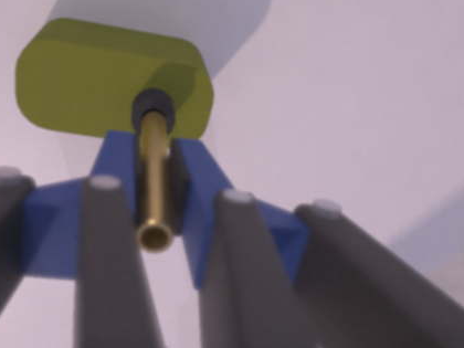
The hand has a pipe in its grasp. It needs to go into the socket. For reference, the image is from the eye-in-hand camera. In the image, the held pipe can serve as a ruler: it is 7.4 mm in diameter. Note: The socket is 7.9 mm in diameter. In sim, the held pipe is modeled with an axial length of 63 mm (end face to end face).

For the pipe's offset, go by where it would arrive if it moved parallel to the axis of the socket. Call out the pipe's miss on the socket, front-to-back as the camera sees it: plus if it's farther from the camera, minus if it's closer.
-1 mm
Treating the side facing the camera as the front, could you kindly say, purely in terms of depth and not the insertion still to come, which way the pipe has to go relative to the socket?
Toward the back
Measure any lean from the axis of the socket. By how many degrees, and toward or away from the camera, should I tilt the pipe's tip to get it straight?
4 degrees, toward the camera.
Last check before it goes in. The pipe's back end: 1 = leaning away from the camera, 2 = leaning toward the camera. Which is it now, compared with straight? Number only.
2
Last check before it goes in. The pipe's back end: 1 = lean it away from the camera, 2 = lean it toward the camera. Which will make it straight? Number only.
1
